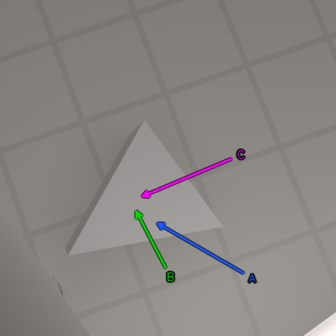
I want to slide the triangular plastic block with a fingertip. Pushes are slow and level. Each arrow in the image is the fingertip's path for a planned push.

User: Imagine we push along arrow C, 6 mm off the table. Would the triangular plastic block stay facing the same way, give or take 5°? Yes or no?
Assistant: Yes
